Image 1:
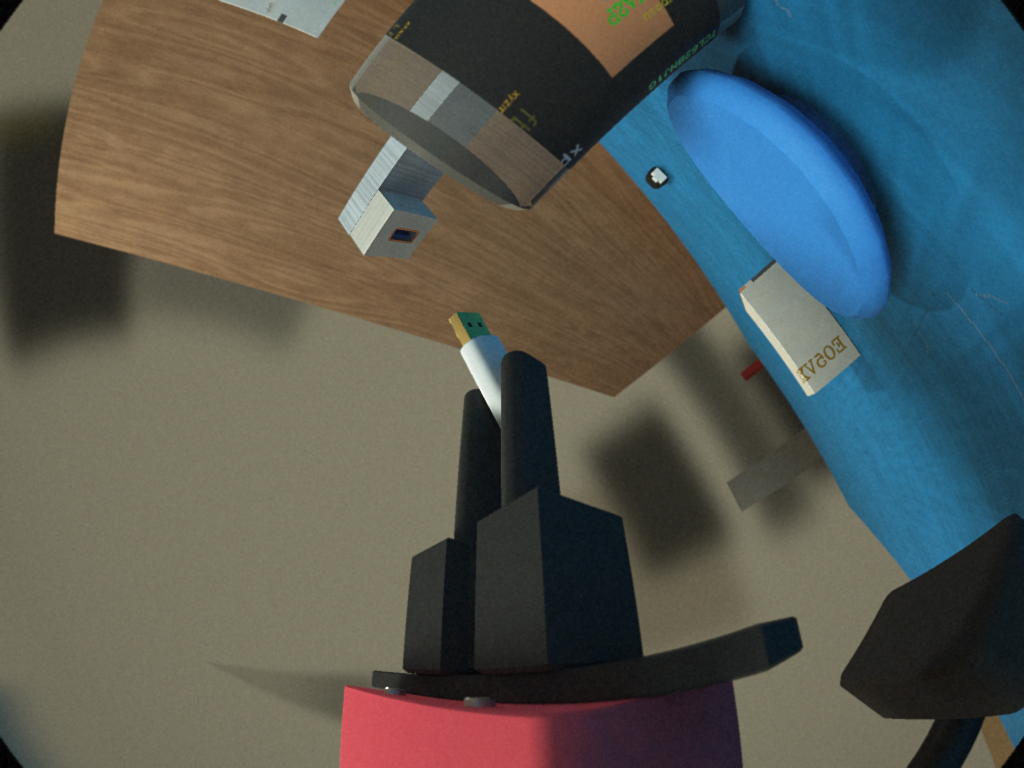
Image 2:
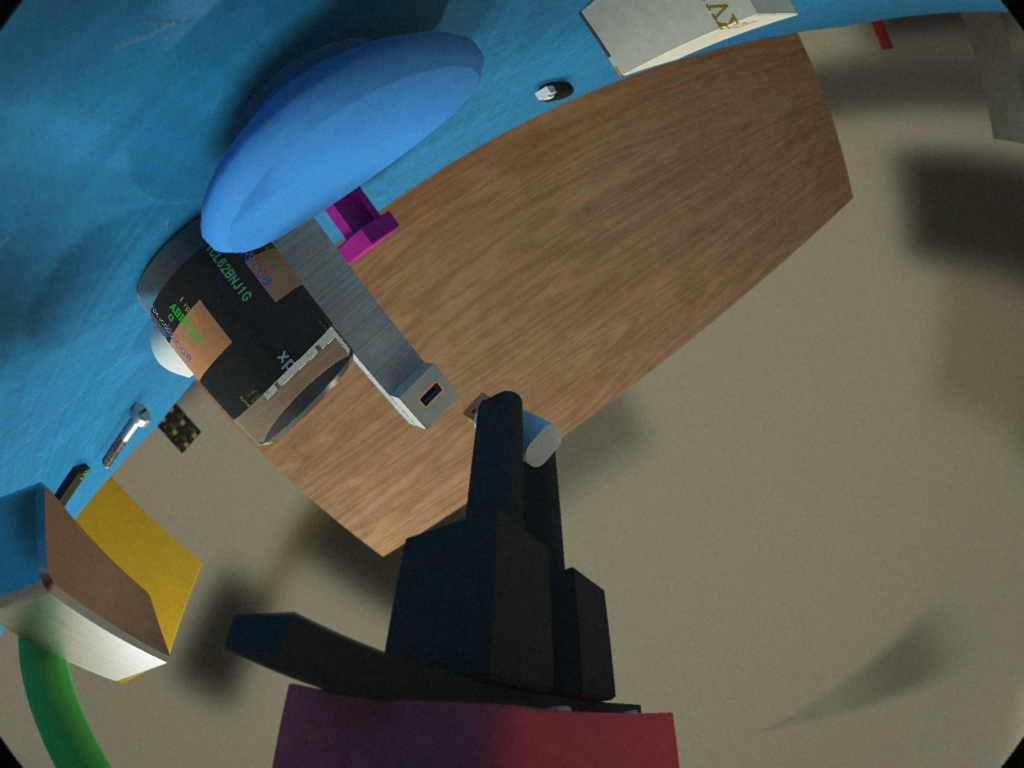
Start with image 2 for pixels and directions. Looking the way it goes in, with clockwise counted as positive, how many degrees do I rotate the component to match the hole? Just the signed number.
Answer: +4.5

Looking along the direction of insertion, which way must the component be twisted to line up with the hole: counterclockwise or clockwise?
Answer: clockwise

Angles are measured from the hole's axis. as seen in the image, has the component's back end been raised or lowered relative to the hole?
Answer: it's been lowered.

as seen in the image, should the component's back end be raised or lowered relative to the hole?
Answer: it should be raised.

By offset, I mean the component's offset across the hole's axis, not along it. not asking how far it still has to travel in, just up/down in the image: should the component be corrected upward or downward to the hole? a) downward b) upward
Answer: b

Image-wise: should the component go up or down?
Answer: Up

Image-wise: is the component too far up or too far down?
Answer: Too far down
